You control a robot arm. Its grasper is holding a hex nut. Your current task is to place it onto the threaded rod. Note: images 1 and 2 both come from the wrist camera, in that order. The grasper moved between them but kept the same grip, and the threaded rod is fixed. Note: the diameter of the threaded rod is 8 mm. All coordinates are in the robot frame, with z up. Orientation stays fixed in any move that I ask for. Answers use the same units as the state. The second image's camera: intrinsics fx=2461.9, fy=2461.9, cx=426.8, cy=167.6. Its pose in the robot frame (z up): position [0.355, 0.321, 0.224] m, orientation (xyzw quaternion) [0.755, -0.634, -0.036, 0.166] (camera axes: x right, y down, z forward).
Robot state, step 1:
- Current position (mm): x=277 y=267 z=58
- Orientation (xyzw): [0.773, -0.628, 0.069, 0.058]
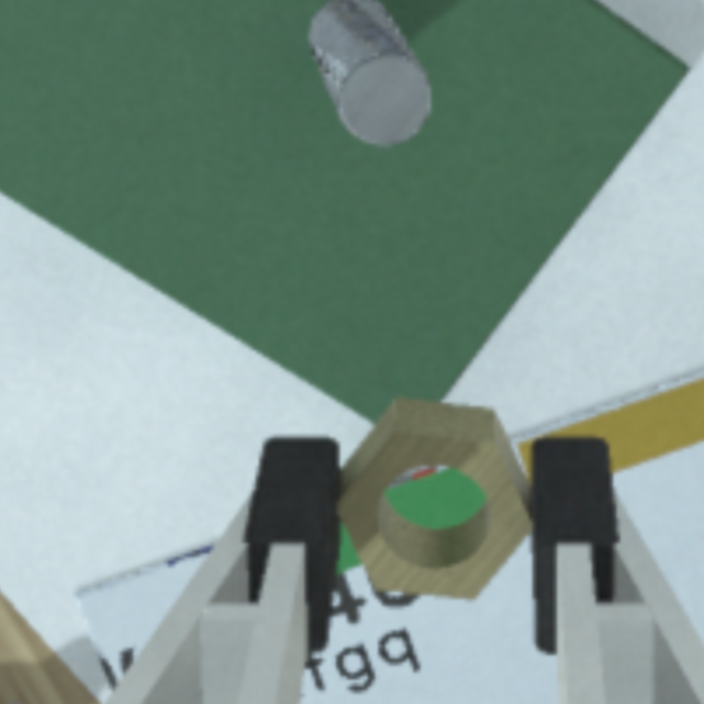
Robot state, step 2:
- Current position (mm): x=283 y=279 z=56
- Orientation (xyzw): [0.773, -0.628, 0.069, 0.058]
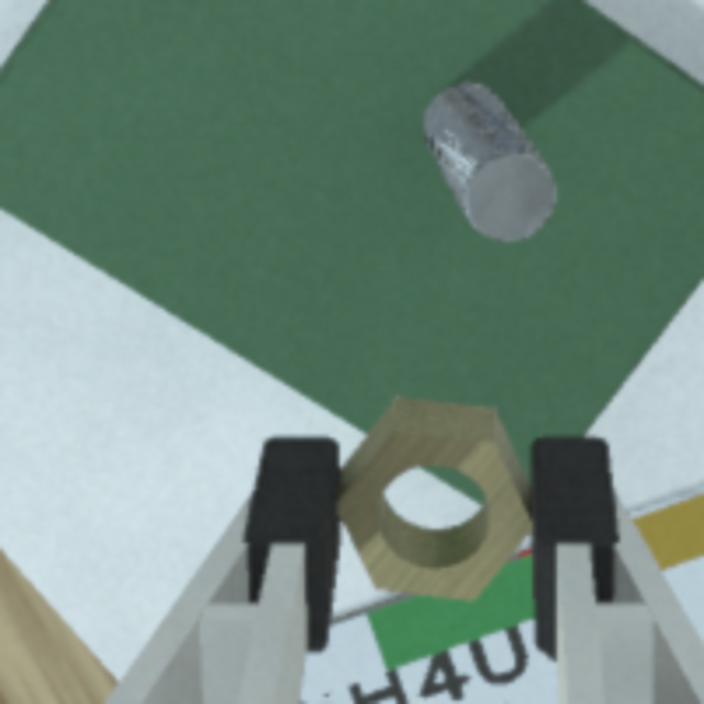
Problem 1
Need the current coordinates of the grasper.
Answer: x=283 y=279 z=56

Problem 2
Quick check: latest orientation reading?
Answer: [0.773, -0.628, 0.069, 0.058]

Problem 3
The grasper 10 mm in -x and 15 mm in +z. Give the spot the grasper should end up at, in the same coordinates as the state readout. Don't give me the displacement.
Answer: x=273 y=279 z=71
